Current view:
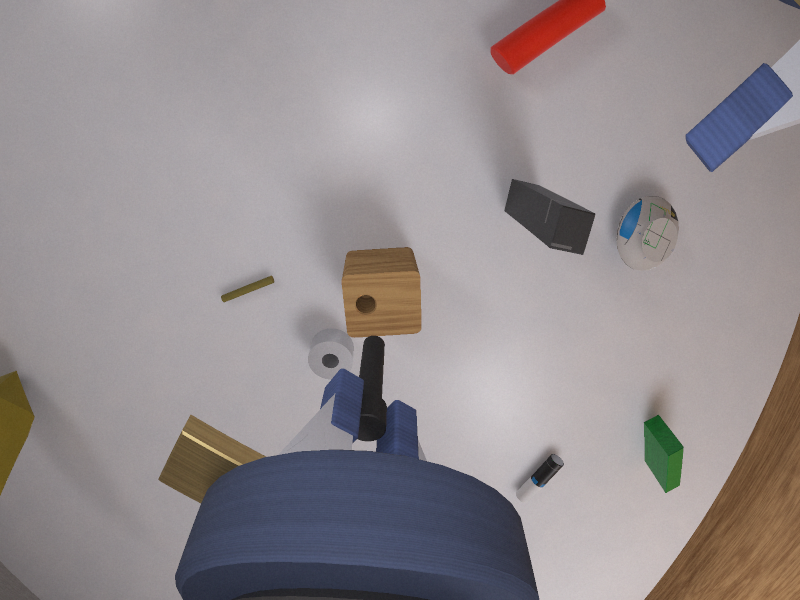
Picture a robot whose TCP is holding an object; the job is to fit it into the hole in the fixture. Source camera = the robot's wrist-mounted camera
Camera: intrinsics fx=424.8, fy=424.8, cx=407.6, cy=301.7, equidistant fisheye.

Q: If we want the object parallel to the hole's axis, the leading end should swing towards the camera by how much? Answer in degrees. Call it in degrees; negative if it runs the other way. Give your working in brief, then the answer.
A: Leading end at [374, 344]
50 mm back along its center line: [366, 425]
If it were straight, that would be at [375, 421]
The difference has a component of 4.6 px away from the camera
At about 2.22 px/mm, that's 4.6 / 2.22 = 2.1 mm
Its tail end leans asin(2.1 / 50) = 2° that way, so its leading end points towards the camera
Answer: -2

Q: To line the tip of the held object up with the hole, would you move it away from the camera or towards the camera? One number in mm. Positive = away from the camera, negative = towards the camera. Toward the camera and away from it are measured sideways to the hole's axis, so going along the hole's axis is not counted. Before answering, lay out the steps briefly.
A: Leading end at [374, 344], hole at [365, 304]
Gap along the axis ≈ 34.0 mm
Pushed straight in, it lands at [373, 309]
Its miss has a component of 5.0 px away from the camera
Scale that way ≈ 1.8 px/mm
Offset = 5.0 / 1.8 = 2.8 mm
Answer: -2.8

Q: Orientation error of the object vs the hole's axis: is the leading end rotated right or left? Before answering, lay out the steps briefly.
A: Leading end at [374, 344]
50 mm back along its center line: [366, 425]
If it were straight, that would be at [375, 421]
The difference has a component of 8.7 px left
At about 3.0 px/mm, that's 8.7 / 3.0 = 2.9 mm
Its tail end leans asin(2.9 / 50) = 3° that way, so its leading end points right
Answer: right

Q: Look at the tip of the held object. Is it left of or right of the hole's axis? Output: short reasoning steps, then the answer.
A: Leading end at [374, 344], hole at [365, 304]
Gap along the axis ≈ 34.0 mm
Pushed straight in, it lands at [373, 309]
Its miss has a component of 8.0 px right
Scale that way ≈ 2.0 px/mm
Offset = 8.0 / 2.0 = 4.0 mm
Answer: right
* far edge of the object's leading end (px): [374, 353]
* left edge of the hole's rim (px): [355, 304]
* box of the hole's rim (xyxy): [355, 295, 375, 313]
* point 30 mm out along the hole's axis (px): [364, 334]
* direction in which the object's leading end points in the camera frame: [-0.02, -0.46, 0.89]
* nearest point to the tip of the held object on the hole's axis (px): [364, 338]
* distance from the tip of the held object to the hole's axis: 4.9 mm
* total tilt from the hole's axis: 4 deg
